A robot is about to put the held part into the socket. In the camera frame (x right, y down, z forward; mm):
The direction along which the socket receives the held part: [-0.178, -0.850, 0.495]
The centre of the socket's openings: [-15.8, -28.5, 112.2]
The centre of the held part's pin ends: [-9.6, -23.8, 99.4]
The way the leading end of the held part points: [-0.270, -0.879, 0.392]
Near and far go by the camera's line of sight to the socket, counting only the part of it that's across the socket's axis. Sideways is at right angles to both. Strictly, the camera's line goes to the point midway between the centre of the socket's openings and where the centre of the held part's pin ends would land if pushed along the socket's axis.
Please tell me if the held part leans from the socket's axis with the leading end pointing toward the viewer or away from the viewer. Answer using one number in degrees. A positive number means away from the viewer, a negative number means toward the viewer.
-6.0

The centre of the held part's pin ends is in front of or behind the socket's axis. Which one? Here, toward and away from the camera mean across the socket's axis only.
in front

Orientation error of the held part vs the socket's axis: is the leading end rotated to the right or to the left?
left

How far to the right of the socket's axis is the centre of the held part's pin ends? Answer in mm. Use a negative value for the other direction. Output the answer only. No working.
+4.3
